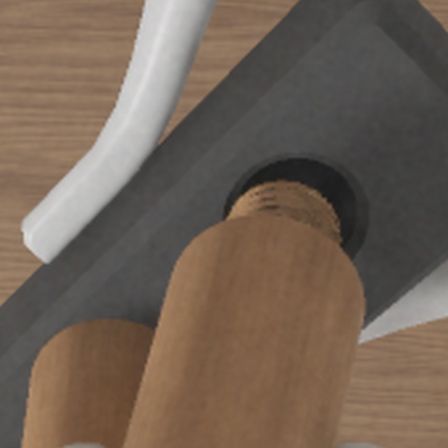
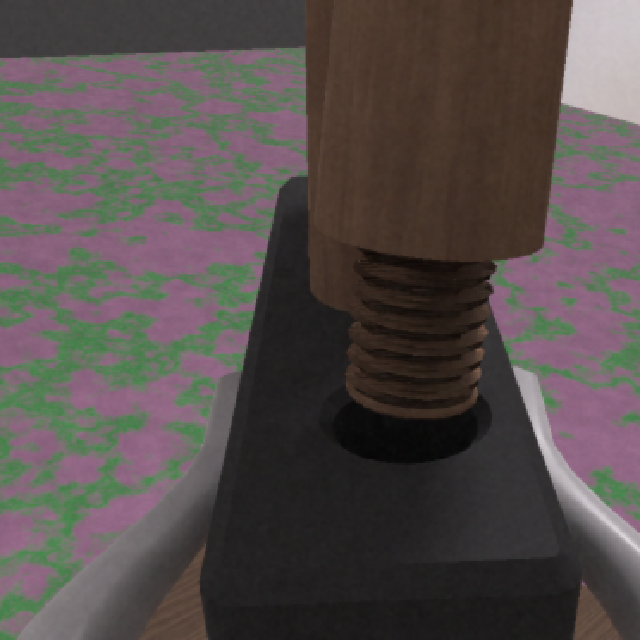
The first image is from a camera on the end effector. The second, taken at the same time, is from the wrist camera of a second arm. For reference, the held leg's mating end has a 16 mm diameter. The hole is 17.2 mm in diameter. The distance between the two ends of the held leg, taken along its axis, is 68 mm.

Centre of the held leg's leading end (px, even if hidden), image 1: (284, 231)
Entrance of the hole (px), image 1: (295, 221)
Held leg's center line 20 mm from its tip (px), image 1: (265, 306)
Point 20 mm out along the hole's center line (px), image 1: (302, 294)
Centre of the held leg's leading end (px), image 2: (410, 393)
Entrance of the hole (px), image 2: (405, 413)
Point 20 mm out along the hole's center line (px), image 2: (405, 252)
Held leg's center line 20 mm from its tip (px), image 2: (429, 223)
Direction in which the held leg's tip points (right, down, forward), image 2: [-0.08, 0.91, 0.42]
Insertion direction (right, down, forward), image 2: [0.02, 0.85, 0.52]
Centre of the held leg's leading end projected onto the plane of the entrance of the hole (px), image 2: (410, 406)
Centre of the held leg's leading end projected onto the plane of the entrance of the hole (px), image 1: (283, 224)

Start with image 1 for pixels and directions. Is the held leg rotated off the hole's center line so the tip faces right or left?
Right
